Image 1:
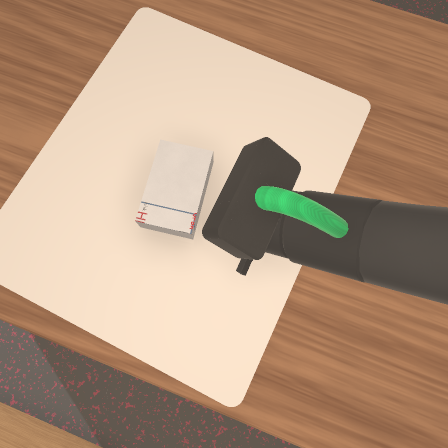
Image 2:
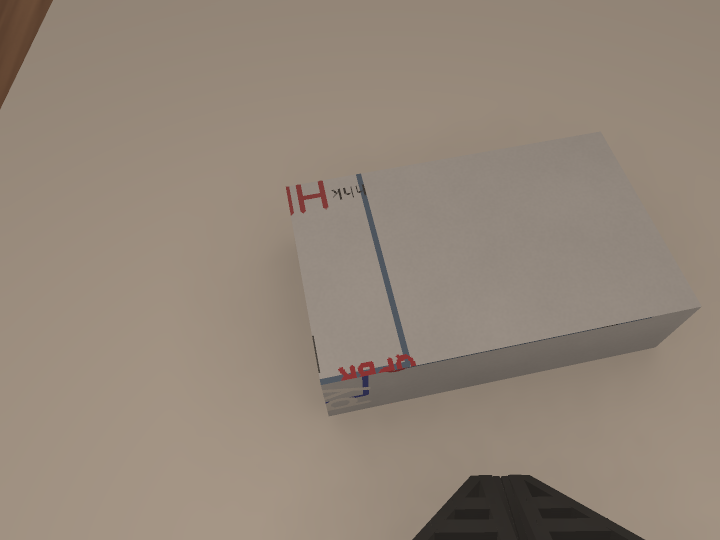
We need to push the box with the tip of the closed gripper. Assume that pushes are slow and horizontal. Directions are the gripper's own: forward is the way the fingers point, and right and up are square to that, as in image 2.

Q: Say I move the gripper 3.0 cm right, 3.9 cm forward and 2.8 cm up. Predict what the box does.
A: It slides, and turns counterclockwise by about 20° (seen from above).
